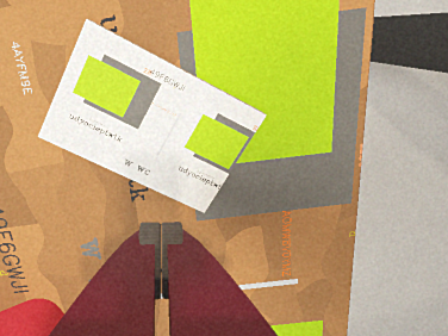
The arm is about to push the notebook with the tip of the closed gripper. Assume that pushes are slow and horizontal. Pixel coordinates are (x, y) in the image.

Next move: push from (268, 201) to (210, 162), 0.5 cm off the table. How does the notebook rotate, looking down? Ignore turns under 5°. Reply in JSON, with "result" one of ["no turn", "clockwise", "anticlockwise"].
{"result": "no turn"}
